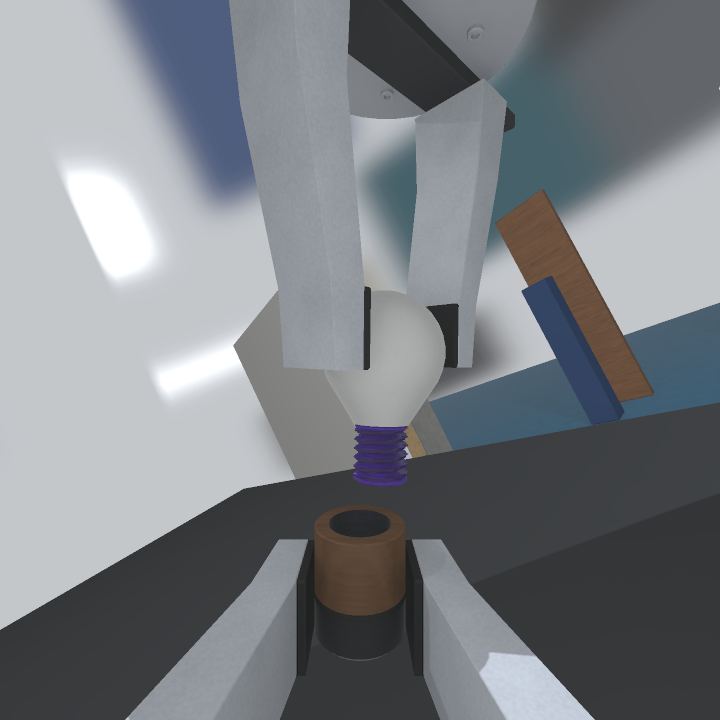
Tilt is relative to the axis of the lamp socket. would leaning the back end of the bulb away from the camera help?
no
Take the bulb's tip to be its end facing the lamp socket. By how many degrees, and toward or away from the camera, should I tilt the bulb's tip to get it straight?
4 degrees, away from the camera.
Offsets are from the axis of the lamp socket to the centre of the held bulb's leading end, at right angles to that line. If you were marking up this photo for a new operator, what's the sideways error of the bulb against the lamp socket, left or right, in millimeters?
Right, 6.0 mm
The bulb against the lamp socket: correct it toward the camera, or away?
toward the camera
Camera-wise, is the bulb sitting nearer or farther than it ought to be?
farther
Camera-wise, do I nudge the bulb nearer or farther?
nearer
